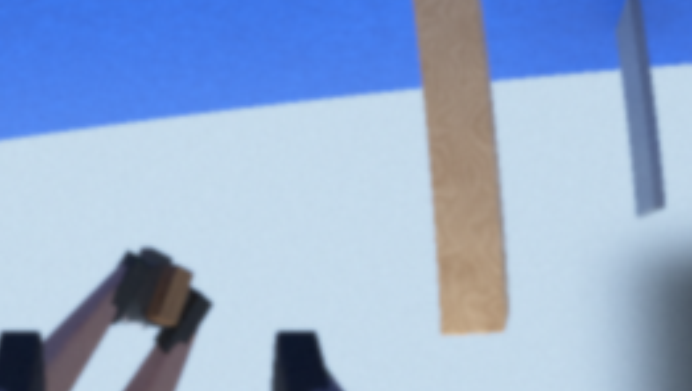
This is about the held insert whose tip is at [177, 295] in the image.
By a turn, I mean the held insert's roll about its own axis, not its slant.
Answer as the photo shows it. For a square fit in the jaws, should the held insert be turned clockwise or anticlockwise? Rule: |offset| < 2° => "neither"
Clockwise
